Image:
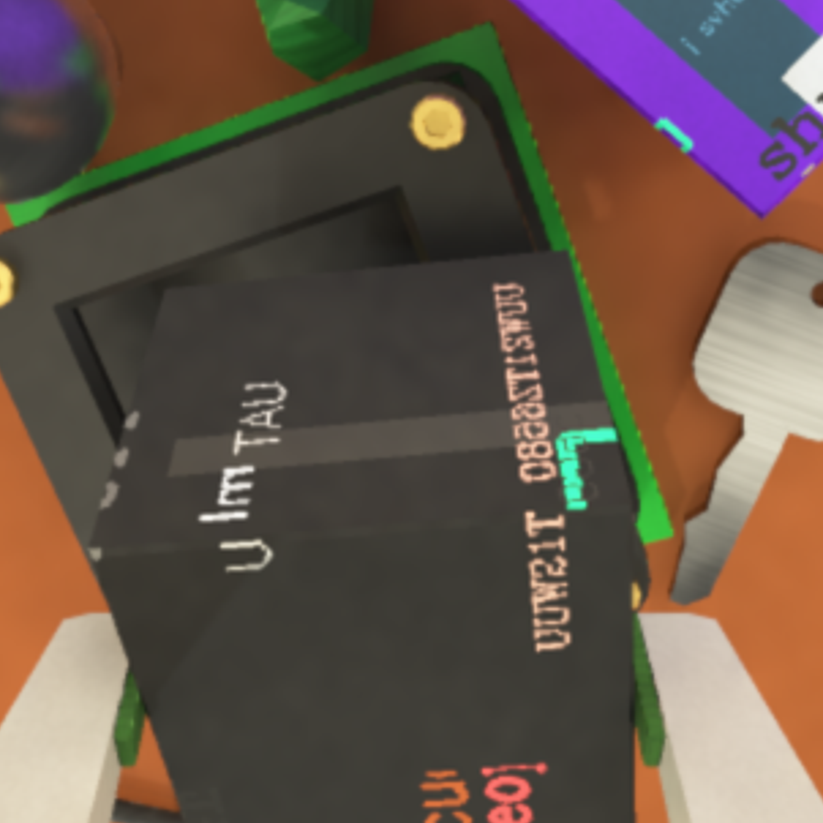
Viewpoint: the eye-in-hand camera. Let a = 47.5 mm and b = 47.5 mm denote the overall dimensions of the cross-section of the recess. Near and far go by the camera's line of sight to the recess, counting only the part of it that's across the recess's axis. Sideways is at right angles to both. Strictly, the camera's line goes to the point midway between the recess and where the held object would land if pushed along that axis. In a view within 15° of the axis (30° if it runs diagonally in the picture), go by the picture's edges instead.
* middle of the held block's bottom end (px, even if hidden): (388, 421)
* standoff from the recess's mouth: 10.0 mm

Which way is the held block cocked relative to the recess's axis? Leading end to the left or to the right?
left

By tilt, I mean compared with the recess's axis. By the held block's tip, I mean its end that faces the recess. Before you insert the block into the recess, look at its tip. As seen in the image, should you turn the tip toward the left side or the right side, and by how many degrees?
The right side, 14 degrees
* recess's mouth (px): (291, 420)

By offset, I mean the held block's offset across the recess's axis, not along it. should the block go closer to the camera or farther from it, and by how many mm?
farther from the camera, 10.6 mm

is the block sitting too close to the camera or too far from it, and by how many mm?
too close to the camera, 10.6 mm
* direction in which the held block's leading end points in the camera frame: [0.00, -0.51, 0.86]

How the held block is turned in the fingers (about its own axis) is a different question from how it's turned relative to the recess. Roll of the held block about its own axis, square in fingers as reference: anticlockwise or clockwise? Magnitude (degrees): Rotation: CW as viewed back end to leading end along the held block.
anticlockwise, 7°

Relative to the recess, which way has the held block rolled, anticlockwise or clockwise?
clockwise
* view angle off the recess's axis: 27°
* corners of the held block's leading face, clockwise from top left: (171, 289), (563, 251), (576, 535), (242, 562)

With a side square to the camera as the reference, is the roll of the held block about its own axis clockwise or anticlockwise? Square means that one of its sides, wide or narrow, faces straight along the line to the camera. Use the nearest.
anticlockwise

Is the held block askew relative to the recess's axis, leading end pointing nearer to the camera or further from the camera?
nearer

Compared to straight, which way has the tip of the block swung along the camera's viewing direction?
Toward the camera

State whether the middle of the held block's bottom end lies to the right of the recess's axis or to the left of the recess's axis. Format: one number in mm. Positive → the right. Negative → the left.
+11.2

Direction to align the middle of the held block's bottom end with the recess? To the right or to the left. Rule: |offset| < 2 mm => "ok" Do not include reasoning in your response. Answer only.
left
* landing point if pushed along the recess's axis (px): (399, 389)
